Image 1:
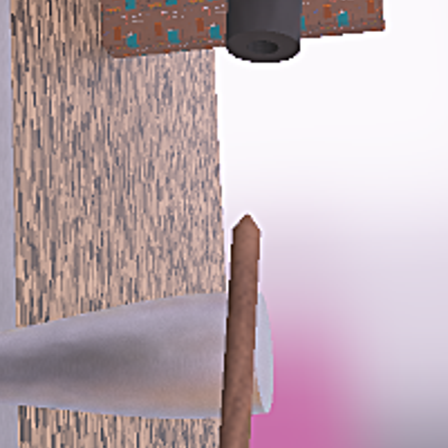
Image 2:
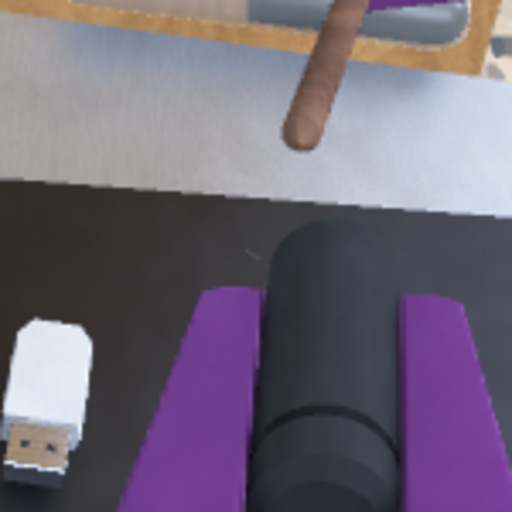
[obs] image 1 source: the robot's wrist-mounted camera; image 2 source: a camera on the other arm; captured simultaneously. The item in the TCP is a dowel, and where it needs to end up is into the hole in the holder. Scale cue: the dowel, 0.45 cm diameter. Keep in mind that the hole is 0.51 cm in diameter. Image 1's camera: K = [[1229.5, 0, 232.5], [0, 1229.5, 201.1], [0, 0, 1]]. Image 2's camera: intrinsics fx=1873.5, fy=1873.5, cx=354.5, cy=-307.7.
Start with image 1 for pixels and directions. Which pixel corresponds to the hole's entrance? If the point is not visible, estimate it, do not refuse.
(262, 47)
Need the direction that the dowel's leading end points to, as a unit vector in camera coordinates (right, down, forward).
[0.06, -0.90, 0.44]
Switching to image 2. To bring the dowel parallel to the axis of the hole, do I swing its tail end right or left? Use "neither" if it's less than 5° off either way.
left
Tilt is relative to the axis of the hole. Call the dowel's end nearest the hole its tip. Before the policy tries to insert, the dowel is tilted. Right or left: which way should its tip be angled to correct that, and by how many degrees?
Right, 7.8 degrees
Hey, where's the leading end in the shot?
(296, 145)
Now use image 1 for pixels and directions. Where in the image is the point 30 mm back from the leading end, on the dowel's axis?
(236, 399)
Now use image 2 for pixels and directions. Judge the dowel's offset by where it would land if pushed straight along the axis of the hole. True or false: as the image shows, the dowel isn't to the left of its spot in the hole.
False
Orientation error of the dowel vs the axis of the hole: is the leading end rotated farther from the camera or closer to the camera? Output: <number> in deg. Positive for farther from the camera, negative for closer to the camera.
-0.5
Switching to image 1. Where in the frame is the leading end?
(247, 215)
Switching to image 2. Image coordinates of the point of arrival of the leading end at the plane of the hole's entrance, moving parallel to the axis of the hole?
(284, 286)
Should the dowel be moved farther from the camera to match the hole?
No
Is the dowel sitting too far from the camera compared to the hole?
Yes
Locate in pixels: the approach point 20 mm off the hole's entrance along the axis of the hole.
(337, 169)
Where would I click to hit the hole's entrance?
(332, 276)
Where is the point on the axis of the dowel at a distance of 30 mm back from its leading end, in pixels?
(339, 30)
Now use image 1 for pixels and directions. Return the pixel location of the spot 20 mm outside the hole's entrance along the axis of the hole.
(258, 164)
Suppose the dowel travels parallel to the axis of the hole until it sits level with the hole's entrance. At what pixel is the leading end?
(254, 59)
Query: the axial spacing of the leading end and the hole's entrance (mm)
27 mm
